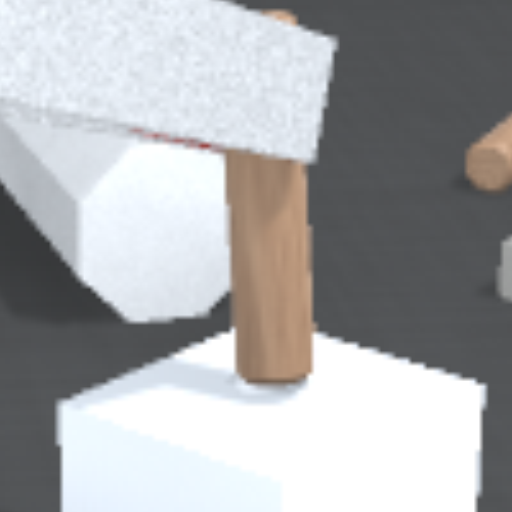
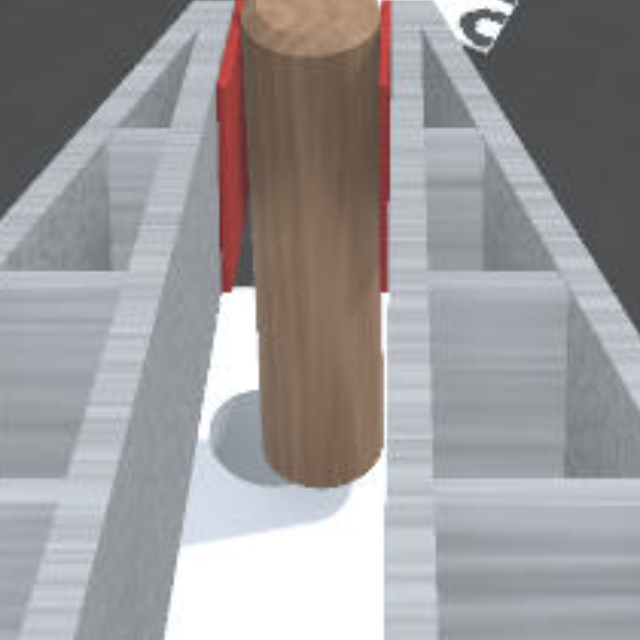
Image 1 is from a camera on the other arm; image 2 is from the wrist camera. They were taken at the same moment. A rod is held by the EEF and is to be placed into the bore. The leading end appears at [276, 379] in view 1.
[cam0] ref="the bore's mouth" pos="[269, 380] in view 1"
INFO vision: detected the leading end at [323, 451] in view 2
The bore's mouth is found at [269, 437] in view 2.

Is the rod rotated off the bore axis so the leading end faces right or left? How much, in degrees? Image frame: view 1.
right, 4.5°
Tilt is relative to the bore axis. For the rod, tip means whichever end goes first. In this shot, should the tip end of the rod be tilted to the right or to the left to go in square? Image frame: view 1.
It should be tilted to the left.
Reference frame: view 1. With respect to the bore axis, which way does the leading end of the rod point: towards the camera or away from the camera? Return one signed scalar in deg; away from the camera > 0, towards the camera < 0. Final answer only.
-9.4
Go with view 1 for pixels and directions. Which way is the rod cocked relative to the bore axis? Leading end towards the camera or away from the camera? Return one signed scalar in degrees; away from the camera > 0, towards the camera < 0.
-9.4
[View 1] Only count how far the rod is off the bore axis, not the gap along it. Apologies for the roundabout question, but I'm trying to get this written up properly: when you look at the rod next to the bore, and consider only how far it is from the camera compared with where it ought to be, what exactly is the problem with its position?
It's too close to the camera
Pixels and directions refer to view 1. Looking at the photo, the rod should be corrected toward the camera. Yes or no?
No
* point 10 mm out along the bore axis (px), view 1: [270, 305]
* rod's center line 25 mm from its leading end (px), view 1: [265, 178]
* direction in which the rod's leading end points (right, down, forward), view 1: [0.09, 0.96, 0.26]
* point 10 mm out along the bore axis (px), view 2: [286, 354]
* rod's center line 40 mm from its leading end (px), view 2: [312, 54]
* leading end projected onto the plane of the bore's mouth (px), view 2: [319, 467]
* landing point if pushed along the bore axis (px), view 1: [276, 394]
